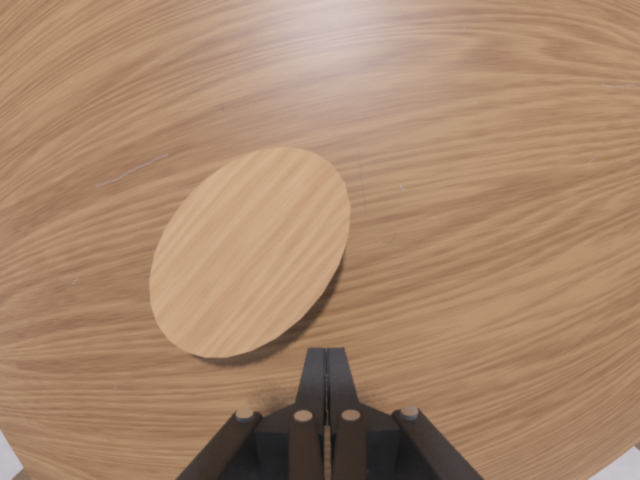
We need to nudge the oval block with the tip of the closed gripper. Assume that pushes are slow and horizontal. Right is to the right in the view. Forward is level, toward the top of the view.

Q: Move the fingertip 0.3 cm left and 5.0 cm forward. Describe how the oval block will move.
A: It slides, and turns counterclockwise by about 30° (seen from above).

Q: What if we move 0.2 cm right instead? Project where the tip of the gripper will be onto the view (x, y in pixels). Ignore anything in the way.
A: (332, 371)

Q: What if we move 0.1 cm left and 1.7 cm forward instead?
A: (324, 333)

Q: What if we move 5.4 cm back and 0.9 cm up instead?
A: (325, 475)

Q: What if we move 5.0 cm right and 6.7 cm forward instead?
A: (458, 206)

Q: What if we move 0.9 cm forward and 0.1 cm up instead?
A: (326, 352)
